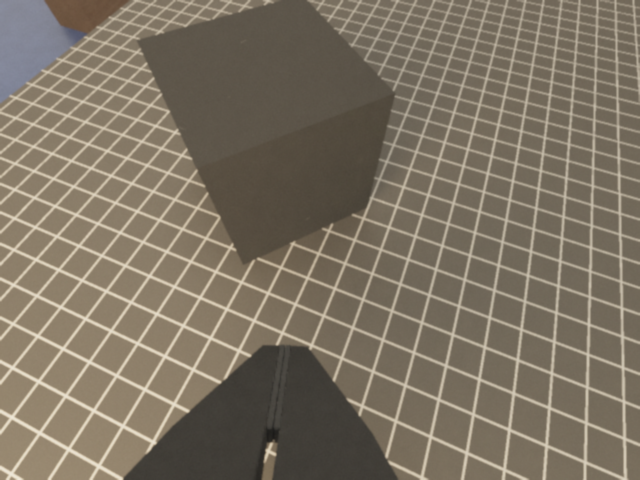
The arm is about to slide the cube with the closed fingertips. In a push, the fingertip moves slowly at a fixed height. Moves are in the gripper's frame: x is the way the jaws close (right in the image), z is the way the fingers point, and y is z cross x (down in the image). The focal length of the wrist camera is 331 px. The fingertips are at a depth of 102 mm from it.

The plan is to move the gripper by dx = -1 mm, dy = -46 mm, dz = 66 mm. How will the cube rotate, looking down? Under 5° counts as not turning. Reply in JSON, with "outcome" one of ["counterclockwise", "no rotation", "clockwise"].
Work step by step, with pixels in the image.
The push goes from [285, 351] to [299, 152].
In the image, it goes mostly up.
The center of mass is at [270, 137]. Projected to the push's height, it's at [273, 154].
The push's line passes right of the center of mass.
Pushing up, right of the center of mass, turns it counterclockwise.
Answer: {"outcome": "counterclockwise"}
